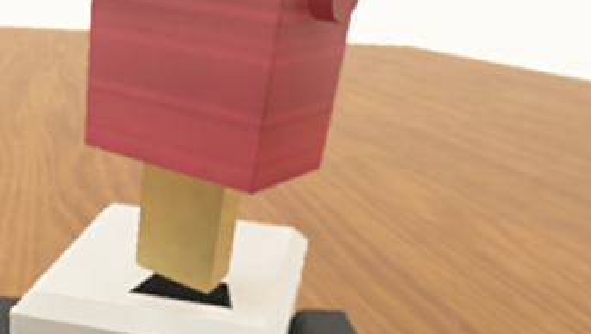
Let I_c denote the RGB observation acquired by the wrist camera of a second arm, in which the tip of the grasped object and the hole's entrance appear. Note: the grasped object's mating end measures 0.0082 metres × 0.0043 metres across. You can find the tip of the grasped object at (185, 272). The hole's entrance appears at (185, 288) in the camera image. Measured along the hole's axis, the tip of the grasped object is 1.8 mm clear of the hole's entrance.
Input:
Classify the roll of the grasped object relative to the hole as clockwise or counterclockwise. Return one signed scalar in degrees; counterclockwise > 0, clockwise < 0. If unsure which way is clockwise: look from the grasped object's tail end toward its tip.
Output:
-24

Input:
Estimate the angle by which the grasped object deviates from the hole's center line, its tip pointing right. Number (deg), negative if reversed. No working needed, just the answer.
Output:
-1
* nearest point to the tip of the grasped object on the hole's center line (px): (187, 270)
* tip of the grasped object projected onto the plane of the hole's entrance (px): (183, 290)
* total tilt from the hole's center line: 1°
